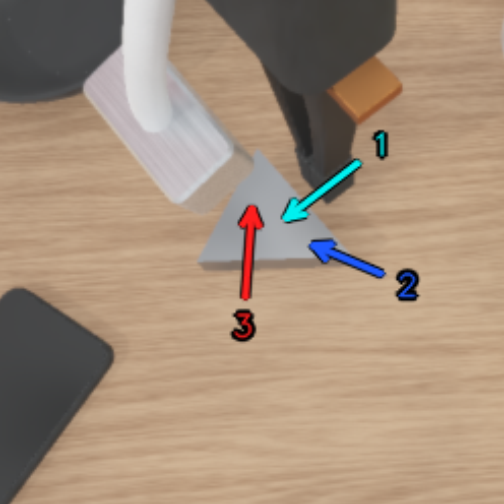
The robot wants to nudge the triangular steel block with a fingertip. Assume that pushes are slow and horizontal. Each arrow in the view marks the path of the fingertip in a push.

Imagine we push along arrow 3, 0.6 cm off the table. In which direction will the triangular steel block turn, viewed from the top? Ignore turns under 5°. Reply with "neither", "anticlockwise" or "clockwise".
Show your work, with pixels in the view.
The push goes from [245, 296] to [252, 209].
In the view, it goes mostly up.
The center of mass is at [271, 226].
The push's line passes left of the center of mass.
Pushing up, left of the center of mass, turns it clockwise.
Answer: clockwise
